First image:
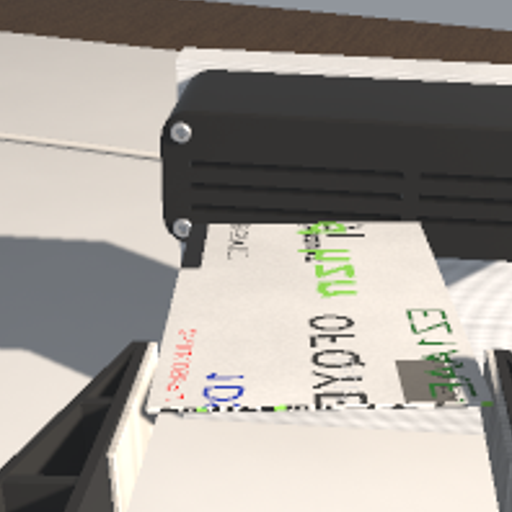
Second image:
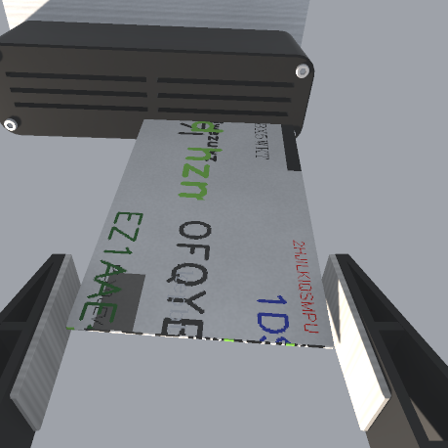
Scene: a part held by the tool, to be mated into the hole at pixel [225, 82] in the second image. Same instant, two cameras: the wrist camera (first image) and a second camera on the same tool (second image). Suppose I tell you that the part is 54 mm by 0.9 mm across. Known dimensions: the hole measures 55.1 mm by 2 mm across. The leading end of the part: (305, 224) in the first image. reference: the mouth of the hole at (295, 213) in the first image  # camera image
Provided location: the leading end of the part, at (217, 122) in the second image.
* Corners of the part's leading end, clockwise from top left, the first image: (196, 224), (413, 221), (413, 225), (196, 227)
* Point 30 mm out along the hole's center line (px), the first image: (287, 264)
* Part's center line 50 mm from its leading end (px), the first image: (313, 312)
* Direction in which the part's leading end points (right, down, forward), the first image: [-0.05, -0.35, 0.94]
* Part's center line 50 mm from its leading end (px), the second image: (208, 216)
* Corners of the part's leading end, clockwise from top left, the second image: (148, 119), (289, 124), (288, 126), (148, 121)
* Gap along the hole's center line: 22.4 mm
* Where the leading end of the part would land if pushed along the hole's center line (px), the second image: (215, 99)
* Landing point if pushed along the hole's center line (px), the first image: (310, 189)

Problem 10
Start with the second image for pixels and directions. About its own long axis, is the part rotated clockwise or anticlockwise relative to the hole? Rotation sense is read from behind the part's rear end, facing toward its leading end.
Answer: Anticlockwise

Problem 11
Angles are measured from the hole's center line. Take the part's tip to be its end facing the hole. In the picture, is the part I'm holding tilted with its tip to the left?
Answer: No

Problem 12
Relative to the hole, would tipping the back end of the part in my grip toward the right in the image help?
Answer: Yes

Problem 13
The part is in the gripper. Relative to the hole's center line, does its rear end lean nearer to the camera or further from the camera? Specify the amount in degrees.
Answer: Further, 4°

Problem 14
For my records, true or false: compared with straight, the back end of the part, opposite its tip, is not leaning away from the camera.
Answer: False

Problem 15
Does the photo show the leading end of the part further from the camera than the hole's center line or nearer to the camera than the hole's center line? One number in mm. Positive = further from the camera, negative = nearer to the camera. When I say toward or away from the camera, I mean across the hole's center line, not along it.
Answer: 6.2

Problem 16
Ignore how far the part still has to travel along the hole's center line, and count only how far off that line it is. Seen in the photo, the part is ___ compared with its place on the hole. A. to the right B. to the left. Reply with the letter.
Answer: B

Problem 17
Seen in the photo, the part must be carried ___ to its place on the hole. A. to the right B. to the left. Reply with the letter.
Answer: A

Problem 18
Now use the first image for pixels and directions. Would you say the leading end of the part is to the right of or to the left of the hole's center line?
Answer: Right

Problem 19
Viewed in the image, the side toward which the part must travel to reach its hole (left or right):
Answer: Left
